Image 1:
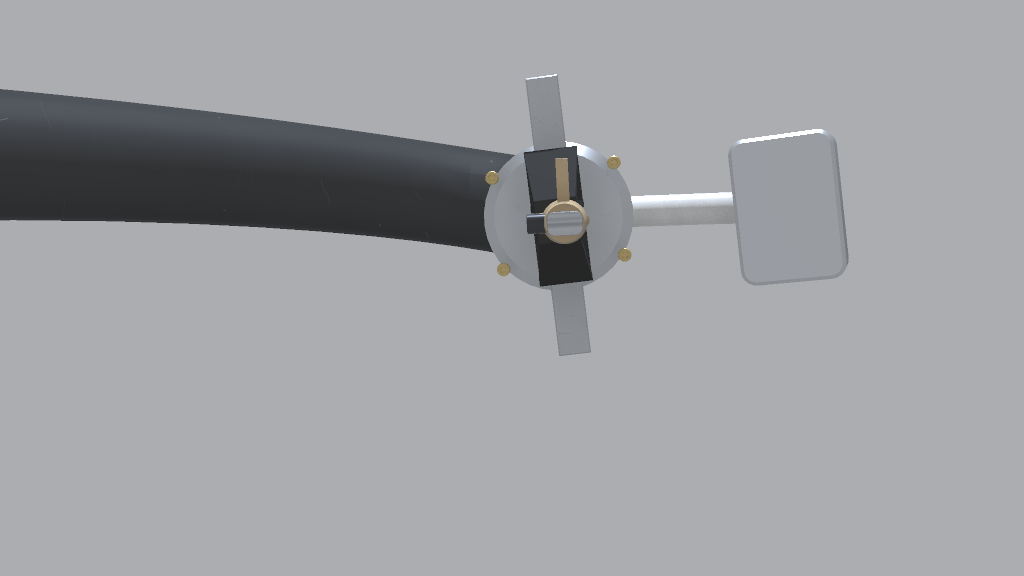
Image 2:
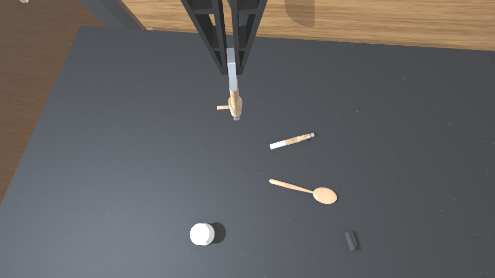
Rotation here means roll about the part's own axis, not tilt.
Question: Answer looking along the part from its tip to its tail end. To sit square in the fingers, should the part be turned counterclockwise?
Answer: Yes
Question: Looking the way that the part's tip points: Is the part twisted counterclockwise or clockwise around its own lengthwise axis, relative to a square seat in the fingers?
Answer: Counterclockwise
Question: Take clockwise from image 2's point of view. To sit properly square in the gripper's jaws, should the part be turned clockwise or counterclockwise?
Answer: Clockwise
